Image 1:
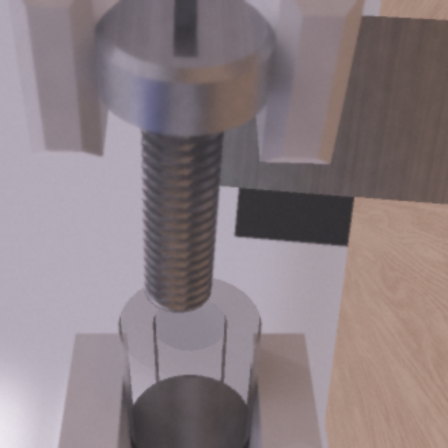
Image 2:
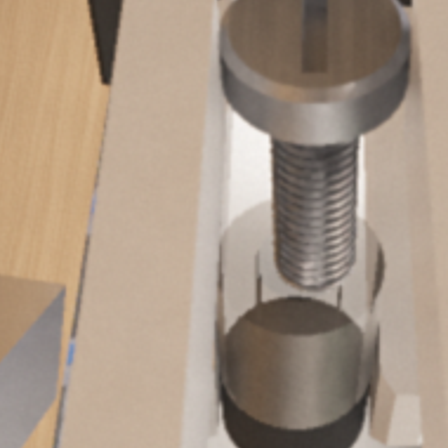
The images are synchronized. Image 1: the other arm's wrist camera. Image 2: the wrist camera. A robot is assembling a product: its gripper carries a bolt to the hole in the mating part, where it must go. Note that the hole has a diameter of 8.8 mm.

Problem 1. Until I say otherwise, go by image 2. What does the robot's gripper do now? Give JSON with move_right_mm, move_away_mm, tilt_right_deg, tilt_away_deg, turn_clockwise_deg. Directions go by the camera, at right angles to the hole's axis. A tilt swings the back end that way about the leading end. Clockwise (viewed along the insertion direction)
{"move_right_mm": -1.4, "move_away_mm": 2.0, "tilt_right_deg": 2, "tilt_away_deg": -2, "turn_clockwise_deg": 0}

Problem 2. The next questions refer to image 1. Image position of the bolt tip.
[178, 290]

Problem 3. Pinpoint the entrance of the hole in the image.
[190, 323]

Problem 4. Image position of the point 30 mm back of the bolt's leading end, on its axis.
[185, 31]

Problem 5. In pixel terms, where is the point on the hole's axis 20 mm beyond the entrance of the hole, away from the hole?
[190, 176]

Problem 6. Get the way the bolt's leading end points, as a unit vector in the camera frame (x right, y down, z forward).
[-0.03, 0.60, 0.80]

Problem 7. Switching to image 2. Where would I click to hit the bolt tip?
[314, 260]

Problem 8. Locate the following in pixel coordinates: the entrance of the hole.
[299, 262]

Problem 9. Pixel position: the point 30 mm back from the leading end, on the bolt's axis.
[314, 31]

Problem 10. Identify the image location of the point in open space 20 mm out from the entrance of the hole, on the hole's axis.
[305, 130]

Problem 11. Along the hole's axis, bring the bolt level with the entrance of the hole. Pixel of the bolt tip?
[313, 280]

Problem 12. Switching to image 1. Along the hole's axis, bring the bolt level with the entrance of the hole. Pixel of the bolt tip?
[178, 310]

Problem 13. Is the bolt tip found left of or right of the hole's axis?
Left

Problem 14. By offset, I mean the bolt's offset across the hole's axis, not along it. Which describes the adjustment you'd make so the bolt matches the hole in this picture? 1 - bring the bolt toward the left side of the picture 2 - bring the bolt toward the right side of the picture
2
